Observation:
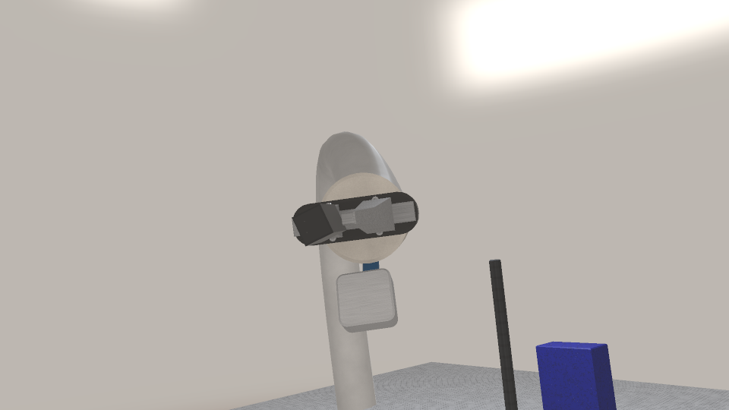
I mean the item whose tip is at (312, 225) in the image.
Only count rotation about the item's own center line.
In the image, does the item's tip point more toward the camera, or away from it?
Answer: Toward
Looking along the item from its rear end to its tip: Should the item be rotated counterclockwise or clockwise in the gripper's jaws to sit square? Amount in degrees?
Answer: 18° counterclockwise
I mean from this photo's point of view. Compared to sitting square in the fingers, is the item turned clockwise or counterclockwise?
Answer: Counterclockwise
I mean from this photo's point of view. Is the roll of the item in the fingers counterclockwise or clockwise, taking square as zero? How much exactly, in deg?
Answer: 18° counterclockwise
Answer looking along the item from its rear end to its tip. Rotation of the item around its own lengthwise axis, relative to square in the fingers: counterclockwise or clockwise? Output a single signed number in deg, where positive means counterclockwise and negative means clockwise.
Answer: -18
